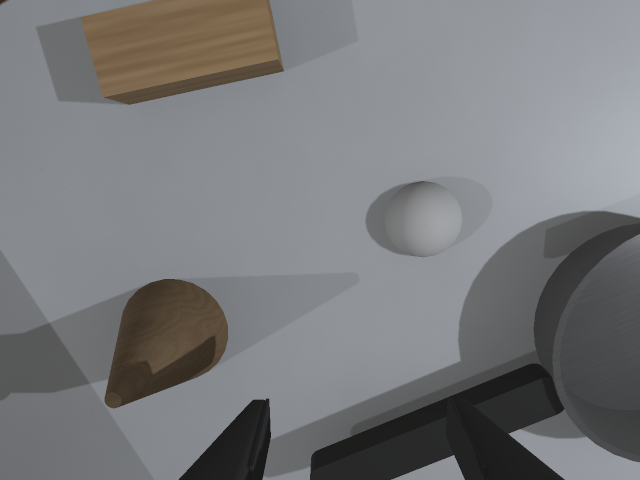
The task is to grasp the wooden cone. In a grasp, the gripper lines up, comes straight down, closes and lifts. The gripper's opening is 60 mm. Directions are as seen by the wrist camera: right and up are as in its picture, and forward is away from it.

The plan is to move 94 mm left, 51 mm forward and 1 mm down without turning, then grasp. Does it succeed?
Yes

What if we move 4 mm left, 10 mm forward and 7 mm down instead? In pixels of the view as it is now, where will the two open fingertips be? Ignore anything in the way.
(263, 424) and (428, 423)
